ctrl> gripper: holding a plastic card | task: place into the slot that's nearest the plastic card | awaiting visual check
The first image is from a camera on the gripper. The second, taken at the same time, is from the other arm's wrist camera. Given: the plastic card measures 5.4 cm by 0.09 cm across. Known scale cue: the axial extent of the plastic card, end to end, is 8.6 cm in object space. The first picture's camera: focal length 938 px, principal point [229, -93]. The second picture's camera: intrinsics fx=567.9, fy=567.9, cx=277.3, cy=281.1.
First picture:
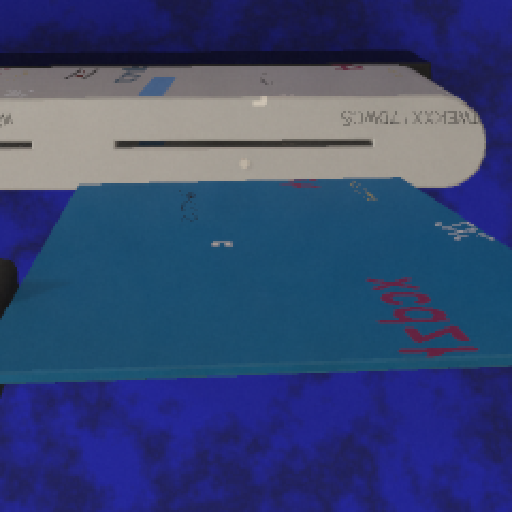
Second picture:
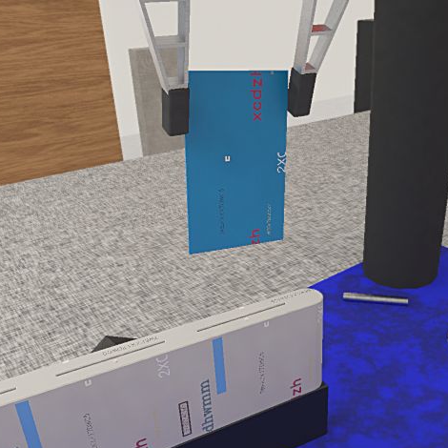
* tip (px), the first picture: [241, 183]
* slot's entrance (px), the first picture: [244, 144]
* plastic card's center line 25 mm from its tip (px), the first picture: [254, 212]
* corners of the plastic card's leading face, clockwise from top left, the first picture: [87, 184], [392, 177], [392, 182], [87, 189]
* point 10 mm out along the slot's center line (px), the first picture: [243, 153]
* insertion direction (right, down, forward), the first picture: [0.03, 0.07, 1.00]
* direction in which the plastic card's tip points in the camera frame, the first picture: [-0.06, 0.13, 0.99]
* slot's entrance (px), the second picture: [243, 316]
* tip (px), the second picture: [238, 246]
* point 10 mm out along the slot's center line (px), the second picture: [242, 300]
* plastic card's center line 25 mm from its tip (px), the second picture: [237, 199]
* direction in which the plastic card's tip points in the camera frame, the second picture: [-0.03, 0.92, 0.39]
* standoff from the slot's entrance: 42 mm
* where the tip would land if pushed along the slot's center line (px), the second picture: [242, 315]
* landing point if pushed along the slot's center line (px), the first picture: [243, 138]

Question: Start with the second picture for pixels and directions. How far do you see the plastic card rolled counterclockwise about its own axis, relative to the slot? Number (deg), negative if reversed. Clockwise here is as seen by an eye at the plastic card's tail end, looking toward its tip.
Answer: 0

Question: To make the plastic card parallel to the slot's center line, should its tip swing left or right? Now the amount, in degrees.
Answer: 3 degrees right

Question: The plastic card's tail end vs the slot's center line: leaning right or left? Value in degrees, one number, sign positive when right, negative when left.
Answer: +3

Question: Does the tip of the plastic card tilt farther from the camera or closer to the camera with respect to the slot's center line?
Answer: closer

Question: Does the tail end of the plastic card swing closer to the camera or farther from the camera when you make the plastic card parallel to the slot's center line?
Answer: closer

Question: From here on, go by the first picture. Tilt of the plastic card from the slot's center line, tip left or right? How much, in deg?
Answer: 5 degrees left

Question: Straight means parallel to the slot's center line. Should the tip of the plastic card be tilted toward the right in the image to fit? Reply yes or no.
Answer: yes
